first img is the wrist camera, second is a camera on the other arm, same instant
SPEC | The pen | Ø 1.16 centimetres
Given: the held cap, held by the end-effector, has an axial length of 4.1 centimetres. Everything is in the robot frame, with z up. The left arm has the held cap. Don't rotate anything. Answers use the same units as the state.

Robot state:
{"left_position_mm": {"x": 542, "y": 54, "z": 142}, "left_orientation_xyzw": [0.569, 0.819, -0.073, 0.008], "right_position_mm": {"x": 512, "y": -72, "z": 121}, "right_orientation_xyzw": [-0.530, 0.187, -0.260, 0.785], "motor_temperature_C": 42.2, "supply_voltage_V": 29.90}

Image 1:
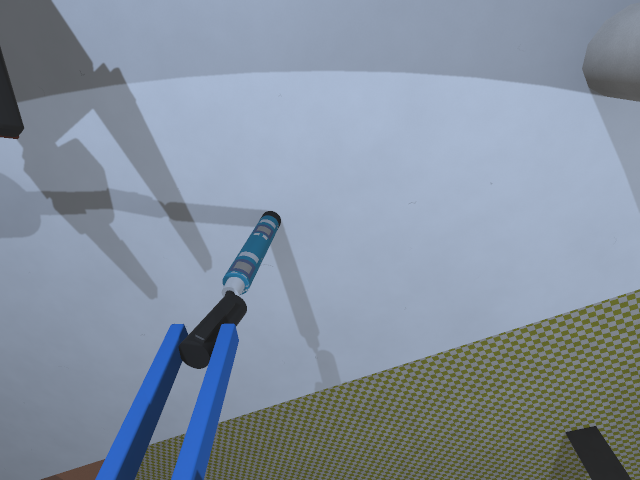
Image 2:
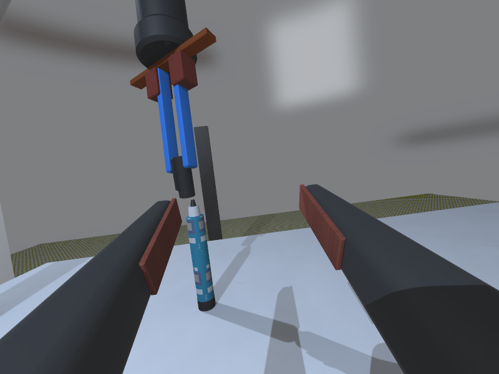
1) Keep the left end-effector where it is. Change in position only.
{"x": 0, "y": 0, "z": 0}
